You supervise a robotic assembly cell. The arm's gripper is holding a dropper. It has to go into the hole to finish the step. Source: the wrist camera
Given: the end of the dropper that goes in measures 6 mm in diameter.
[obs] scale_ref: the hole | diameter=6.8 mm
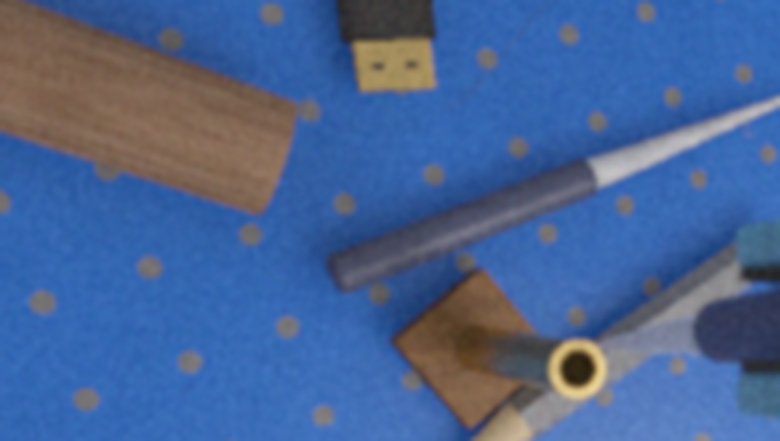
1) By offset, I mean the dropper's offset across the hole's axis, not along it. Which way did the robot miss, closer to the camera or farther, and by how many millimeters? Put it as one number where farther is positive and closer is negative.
+1.6 mm

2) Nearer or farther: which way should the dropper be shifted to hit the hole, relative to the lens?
Nearer

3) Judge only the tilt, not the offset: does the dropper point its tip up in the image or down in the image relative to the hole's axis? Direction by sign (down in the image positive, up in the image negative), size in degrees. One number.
4

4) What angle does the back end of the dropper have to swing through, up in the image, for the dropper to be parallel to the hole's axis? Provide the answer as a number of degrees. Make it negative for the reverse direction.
-4

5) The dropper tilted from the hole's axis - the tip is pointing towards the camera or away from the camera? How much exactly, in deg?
away, 6°

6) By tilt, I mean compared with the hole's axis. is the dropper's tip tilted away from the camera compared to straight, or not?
yes
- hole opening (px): (578, 369)
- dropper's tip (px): (599, 345)
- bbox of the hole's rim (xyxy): [558, 348, 597, 390]
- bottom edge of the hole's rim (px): (574, 389)
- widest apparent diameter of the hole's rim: 42 px
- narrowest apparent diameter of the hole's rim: 39 px
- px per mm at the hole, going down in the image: 6.2
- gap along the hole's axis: 3.3 mm
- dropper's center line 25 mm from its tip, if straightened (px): (664, 356)
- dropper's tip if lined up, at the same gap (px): (585, 370)
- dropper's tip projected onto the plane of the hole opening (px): (591, 344)
